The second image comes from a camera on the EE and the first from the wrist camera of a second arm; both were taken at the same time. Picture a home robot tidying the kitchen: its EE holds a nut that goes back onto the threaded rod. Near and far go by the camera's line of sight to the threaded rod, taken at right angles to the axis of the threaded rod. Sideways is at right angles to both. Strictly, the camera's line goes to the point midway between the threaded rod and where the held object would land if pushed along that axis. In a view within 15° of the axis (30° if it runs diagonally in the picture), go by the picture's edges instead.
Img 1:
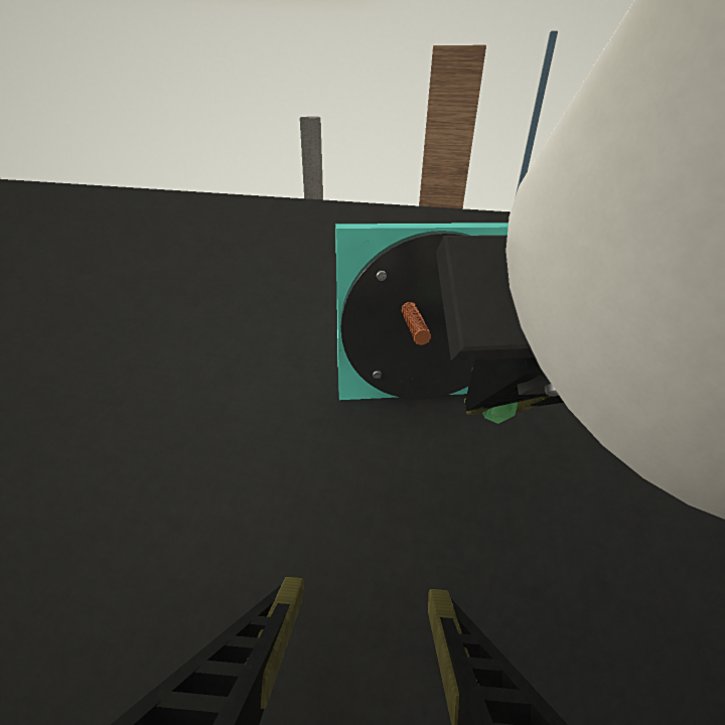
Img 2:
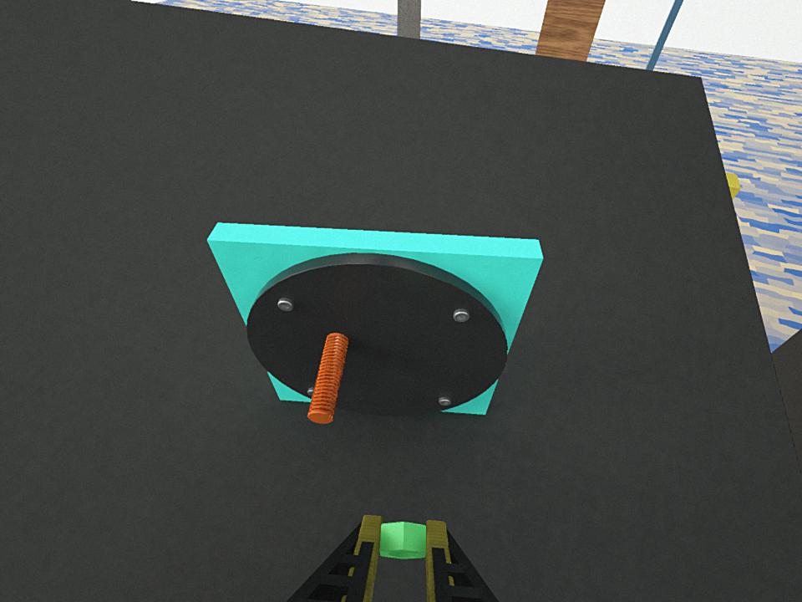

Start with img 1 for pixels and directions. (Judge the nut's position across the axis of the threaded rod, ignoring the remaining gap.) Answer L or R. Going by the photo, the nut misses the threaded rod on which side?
R

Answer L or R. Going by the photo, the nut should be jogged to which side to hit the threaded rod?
L

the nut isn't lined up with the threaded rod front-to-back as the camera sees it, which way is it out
back, away from the camera
